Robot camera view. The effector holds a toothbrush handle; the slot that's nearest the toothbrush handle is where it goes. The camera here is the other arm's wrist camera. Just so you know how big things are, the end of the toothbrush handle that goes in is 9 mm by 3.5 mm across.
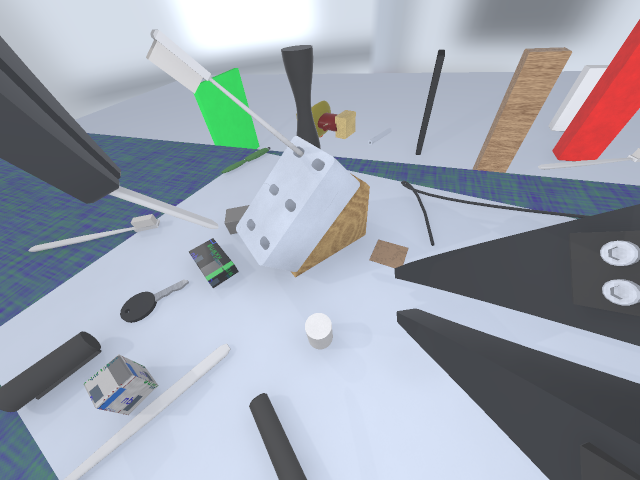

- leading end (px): (217, 226)
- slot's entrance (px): (264, 242)
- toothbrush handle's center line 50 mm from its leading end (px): (120, 192)
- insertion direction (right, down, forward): [0.58, 0.24, 0.78]
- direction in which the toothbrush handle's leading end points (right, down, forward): [0.69, 0.31, 0.65]
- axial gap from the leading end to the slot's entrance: 39.5 mm
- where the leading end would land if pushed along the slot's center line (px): (264, 240)

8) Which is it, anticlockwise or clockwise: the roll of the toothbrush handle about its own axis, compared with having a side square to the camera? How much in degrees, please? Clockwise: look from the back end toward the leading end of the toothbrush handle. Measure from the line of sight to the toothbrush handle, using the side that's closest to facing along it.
Hard to tell from this view: probably between 45 deg clockwise and 13 deg clockwise. I'd look again from closer, or from another side.

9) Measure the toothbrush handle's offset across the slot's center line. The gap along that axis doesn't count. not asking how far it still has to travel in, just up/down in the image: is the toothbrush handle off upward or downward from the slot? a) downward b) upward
b

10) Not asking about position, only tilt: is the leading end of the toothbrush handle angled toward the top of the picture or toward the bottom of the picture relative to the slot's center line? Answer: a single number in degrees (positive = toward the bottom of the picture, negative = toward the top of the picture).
2

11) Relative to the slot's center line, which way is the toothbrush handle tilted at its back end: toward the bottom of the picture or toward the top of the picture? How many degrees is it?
up, 2 deg

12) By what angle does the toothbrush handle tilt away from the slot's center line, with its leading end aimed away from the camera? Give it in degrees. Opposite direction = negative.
-10

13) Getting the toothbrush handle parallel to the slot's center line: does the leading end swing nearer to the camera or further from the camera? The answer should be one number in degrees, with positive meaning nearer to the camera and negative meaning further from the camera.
-10

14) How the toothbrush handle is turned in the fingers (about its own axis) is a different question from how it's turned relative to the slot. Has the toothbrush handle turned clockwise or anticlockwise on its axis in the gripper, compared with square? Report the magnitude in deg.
Unclear from this view: somewhere between 24 deg clockwise and 8 deg anticlockwise. I'd look again from closer, or from another side.

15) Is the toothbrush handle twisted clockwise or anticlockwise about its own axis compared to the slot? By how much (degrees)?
Can't tell exactly from this view: probably between 15 deg clockwise and 17 deg anticlockwise. A closer look or another angle would help.
